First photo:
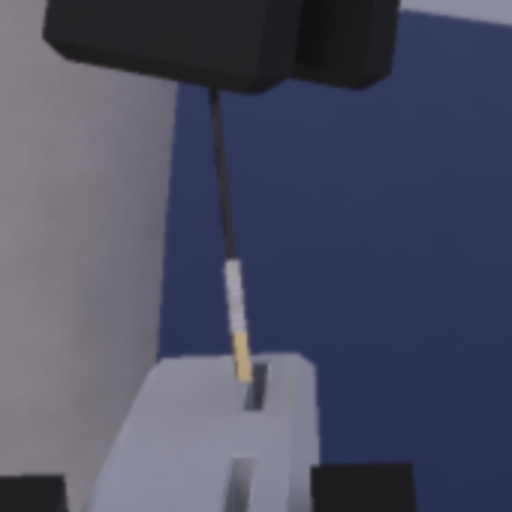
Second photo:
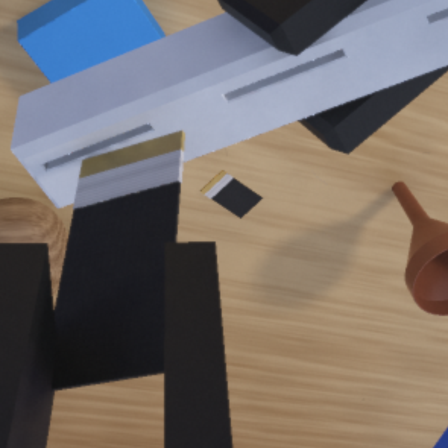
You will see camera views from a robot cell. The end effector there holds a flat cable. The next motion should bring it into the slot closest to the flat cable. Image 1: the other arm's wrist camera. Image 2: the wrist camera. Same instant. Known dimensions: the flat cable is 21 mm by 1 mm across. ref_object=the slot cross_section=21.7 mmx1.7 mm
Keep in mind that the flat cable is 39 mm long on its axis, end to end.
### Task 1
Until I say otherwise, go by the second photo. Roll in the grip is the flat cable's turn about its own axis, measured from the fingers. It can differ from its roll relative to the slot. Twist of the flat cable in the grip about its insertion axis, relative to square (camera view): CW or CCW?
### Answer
CCW

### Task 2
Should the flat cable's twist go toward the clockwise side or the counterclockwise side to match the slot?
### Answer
clockwise

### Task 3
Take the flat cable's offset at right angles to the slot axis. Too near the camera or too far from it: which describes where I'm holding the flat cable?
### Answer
Too near the camera.

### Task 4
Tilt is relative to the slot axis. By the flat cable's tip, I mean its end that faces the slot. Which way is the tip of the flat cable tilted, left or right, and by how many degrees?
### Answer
Right, 6.6 degrees

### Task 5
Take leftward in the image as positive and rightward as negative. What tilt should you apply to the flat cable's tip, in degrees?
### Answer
6.6°

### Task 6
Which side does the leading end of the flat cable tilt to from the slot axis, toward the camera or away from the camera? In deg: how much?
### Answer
Toward, 8.4°

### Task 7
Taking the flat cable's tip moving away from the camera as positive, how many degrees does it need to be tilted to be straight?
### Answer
8.4°
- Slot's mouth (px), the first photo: (256, 383)
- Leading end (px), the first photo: (242, 377)
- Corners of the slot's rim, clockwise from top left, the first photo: (252, 360), (268, 359), (261, 410), (242, 410)
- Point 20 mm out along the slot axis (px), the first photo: (246, 169)
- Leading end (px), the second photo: (132, 147)
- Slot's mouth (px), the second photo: (96, 148)
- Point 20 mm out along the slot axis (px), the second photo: (92, 241)
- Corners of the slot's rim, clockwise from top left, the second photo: (42, 165), (148, 124), (152, 130), (47, 171)
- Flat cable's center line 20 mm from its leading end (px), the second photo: (118, 252)
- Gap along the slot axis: 2.0 mm
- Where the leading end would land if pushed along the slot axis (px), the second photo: (132, 138)
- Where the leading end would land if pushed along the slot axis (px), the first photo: (243, 400)
